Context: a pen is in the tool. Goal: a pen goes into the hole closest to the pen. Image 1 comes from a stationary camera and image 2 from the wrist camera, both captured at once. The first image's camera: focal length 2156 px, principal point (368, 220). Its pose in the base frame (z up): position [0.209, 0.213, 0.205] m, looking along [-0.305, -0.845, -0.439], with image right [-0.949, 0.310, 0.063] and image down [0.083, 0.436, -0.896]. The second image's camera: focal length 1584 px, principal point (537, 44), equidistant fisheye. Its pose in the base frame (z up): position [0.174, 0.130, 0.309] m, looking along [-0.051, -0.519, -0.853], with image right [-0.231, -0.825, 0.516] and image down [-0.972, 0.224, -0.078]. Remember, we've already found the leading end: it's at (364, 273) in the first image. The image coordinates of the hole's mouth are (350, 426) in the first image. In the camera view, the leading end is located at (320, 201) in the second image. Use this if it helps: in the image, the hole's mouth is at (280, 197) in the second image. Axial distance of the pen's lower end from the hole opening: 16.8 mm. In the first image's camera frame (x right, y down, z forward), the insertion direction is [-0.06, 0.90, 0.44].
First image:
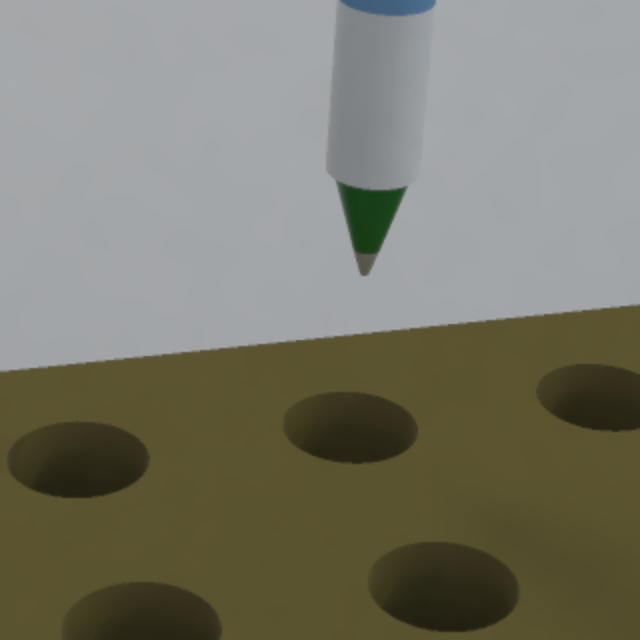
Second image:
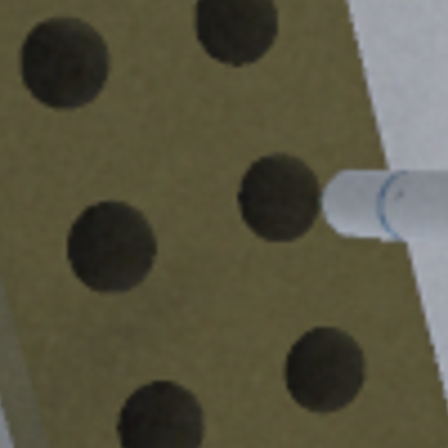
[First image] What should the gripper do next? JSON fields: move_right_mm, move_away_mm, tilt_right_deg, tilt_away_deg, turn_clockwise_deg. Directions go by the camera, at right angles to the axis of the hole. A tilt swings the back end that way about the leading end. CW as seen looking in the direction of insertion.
{"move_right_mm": -0.3, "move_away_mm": 0.9, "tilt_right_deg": -1, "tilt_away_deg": 0, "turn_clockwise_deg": 0}
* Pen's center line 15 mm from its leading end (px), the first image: (376, 121)
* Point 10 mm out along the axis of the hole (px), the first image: (356, 333)
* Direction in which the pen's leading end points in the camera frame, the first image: [-0.07, 0.90, 0.44]
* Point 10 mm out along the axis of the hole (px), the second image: (307, 198)
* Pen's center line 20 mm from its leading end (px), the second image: (385, 204)
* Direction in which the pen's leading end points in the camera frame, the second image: [-0.52, 0.07, 0.85]
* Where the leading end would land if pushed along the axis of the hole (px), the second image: (274, 199)
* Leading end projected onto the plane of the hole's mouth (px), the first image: (353, 431)

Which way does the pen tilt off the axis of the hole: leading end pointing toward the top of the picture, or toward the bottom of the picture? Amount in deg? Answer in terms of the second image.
1° up
